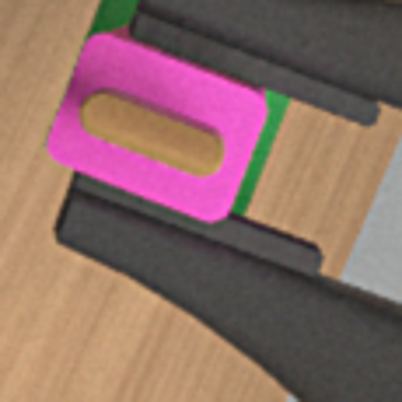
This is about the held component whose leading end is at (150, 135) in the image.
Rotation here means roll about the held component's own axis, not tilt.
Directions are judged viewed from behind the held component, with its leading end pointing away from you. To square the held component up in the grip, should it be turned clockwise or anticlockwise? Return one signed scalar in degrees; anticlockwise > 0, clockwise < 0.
-1
